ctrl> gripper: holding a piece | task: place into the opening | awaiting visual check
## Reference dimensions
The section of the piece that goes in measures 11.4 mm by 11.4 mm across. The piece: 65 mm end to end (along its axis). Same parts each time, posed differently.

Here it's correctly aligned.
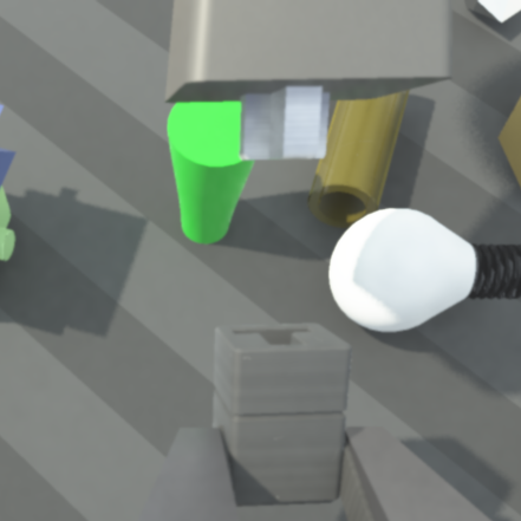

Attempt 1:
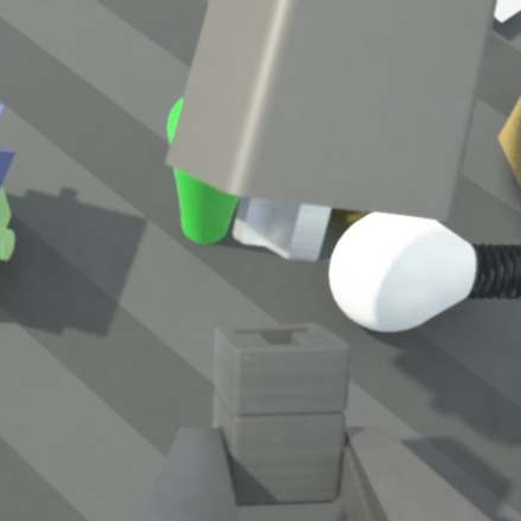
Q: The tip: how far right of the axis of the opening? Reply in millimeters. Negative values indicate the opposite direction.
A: 0.0
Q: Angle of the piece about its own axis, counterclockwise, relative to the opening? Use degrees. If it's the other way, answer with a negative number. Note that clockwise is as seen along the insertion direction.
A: 12
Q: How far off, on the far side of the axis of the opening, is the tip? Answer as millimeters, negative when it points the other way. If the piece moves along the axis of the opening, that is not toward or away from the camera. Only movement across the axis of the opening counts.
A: 0.0
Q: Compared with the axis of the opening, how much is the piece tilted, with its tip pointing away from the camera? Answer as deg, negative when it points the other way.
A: 4
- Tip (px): [284, 250]
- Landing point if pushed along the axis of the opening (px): [279, 335]

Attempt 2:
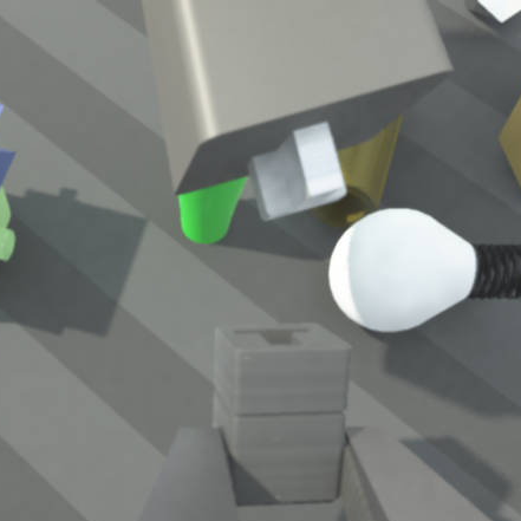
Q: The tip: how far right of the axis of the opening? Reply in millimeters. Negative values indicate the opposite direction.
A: 3.5
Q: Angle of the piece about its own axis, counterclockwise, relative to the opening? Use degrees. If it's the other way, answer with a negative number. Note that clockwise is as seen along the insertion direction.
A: 3
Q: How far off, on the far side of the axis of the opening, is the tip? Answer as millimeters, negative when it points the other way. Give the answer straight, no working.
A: -1.7
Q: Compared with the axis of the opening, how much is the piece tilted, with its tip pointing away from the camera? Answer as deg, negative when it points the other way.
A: -10
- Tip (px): [312, 201]
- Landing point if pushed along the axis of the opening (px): [304, 338]

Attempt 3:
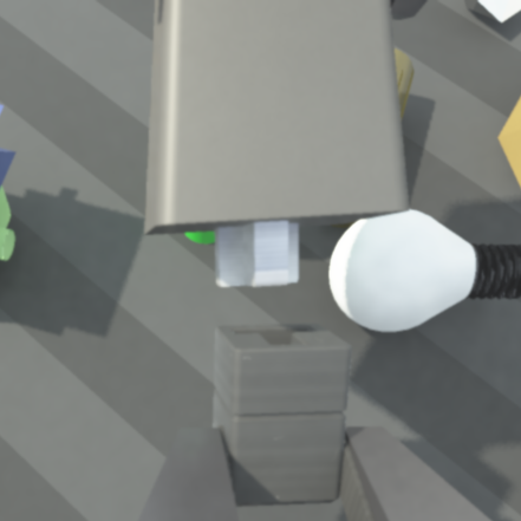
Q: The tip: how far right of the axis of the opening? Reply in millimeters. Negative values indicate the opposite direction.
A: -2.7
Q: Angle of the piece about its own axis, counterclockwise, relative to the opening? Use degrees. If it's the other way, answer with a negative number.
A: -1
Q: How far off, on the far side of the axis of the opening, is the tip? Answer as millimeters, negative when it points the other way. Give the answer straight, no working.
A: -2.0
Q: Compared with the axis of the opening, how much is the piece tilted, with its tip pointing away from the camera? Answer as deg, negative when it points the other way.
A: -6
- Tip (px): [262, 284]
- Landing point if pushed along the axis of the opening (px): [260, 337]

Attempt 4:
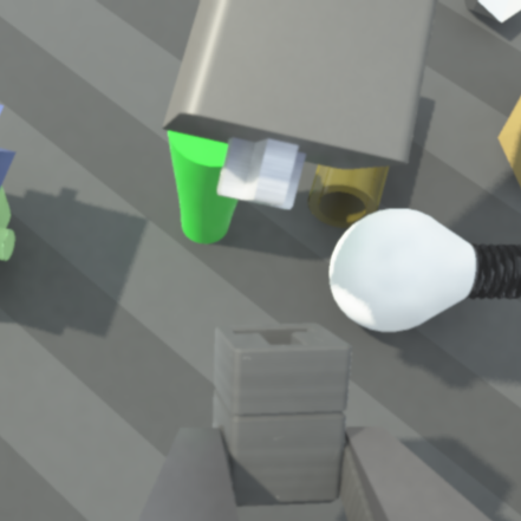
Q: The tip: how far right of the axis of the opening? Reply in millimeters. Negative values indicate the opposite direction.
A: -3.8
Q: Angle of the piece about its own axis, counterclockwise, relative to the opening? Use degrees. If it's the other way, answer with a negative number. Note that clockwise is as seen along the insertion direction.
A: 0
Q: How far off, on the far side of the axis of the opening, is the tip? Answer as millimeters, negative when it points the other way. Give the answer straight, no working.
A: 8.8
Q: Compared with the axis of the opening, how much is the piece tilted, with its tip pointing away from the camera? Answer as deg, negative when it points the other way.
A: -4
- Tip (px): [259, 202]
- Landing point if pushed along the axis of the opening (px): [254, 322]

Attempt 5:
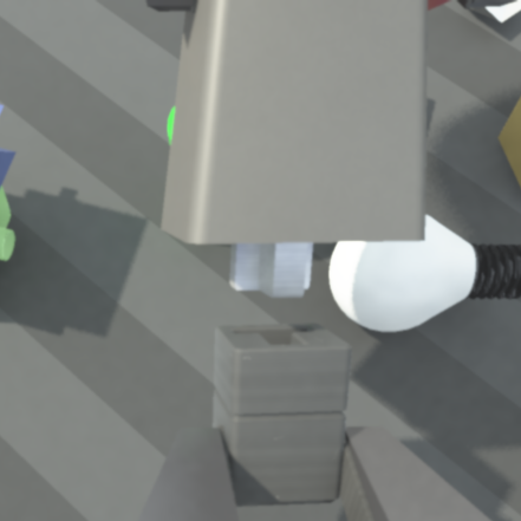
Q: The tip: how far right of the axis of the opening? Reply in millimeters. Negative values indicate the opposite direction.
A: -0.8
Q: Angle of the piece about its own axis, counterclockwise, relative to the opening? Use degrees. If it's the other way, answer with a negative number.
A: 2
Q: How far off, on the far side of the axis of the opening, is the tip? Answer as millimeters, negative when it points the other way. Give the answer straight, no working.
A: 2.4
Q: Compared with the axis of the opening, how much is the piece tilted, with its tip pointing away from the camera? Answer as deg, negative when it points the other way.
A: 0
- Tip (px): [276, 291]
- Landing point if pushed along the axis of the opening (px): [274, 331]

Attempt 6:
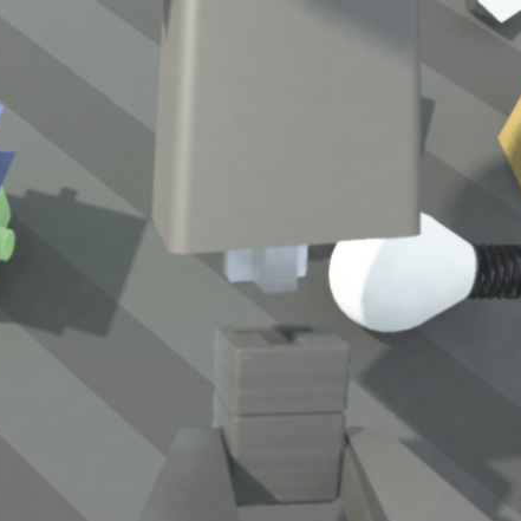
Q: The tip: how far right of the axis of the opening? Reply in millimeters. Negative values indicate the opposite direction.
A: -1.6
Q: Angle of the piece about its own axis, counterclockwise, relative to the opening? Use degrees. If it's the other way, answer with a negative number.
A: 0
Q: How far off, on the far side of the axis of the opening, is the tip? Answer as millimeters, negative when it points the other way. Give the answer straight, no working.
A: -0.5
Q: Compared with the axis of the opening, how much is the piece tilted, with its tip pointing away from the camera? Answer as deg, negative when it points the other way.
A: 7
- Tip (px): [270, 282]
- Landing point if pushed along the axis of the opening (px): [268, 335]

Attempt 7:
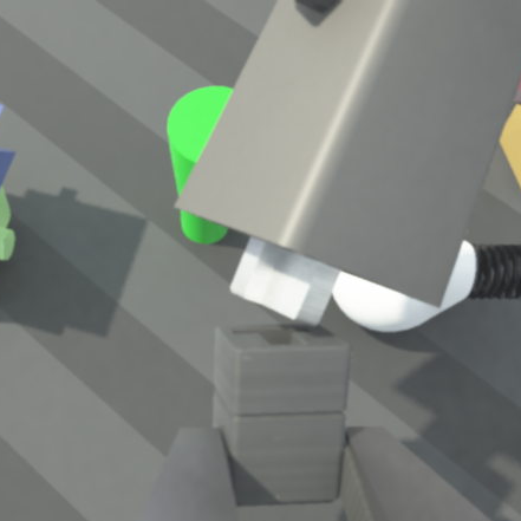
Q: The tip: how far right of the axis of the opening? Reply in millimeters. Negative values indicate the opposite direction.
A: 0.0
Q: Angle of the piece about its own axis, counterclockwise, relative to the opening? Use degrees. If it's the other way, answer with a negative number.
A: 25
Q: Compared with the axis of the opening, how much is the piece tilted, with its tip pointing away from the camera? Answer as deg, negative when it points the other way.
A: -7
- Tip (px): [280, 311]
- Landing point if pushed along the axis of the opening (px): [279, 335]
